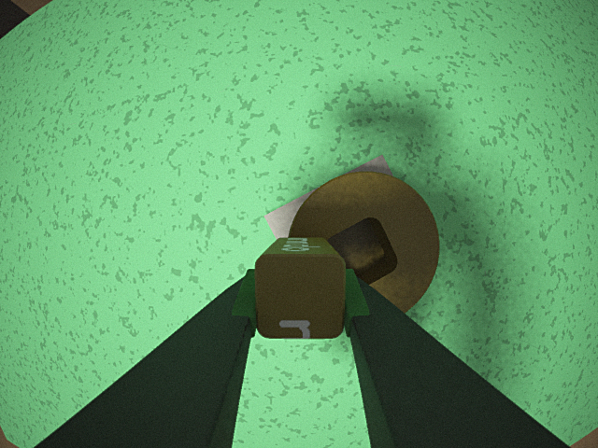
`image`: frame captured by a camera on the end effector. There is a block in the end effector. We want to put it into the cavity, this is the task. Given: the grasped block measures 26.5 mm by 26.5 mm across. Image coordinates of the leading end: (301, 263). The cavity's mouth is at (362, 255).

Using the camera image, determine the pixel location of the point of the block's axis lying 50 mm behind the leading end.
(300, 289)
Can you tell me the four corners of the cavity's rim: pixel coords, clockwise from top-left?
(320, 242), (375, 212), (401, 266), (348, 295)
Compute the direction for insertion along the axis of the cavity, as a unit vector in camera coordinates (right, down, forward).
[0.00, -0.06, 1.00]
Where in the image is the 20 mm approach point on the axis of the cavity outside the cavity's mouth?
(371, 262)
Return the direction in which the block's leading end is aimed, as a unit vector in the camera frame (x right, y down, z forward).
[0.01, -0.03, 1.00]
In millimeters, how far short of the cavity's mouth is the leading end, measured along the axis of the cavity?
0.5 mm
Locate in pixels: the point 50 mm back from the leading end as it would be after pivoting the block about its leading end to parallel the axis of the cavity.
(302, 292)
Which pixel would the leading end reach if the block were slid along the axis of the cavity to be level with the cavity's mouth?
(300, 263)
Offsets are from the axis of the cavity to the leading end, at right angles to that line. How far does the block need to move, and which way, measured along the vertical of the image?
4.1 mm toward the top
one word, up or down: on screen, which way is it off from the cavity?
down
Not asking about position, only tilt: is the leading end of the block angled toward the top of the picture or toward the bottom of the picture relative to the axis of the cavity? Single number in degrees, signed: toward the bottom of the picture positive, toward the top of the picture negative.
1.3
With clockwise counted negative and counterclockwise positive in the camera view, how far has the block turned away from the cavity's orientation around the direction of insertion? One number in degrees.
-27.7°
